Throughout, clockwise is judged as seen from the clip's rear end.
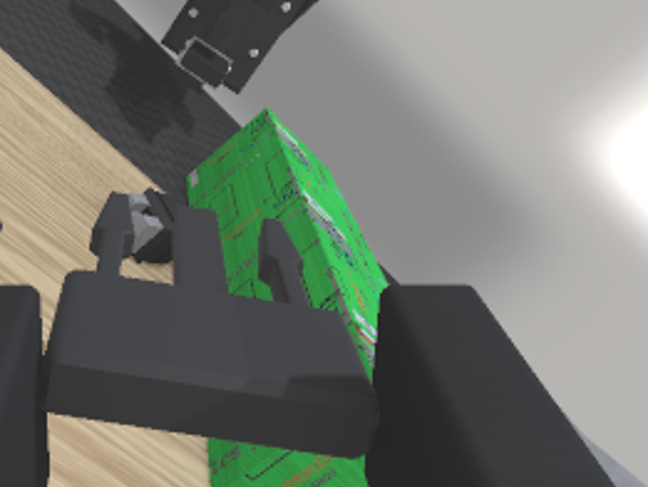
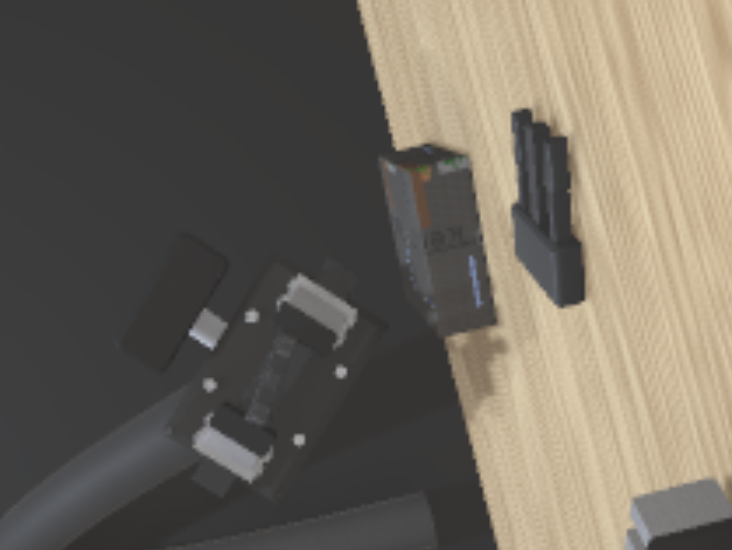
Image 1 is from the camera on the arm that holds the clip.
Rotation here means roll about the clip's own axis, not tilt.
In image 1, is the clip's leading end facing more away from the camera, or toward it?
away

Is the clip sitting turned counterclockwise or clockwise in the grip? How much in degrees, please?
clockwise, 11°

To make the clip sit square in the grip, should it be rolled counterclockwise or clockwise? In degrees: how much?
counterclockwise, 11°
